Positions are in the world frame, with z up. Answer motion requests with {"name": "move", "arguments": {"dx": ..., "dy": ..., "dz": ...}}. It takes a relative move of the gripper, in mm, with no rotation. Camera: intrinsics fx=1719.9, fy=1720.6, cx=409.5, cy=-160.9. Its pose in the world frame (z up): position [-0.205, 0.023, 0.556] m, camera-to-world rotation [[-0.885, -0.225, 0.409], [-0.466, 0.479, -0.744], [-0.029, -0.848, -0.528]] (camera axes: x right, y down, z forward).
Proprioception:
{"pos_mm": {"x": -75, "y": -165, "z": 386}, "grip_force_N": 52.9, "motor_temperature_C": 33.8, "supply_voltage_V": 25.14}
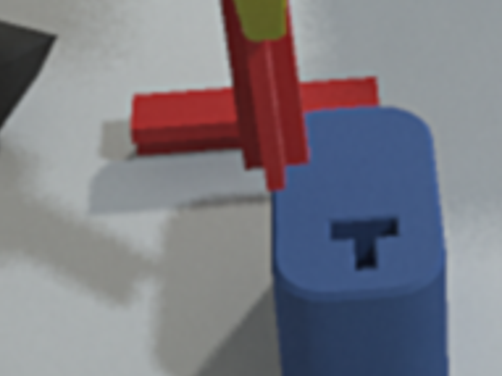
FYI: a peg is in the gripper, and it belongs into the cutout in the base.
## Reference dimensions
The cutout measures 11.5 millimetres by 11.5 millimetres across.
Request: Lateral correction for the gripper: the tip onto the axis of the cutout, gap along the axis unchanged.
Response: {"name": "move", "arguments": {"dx": -17, "dy": 1, "dz": 0}}
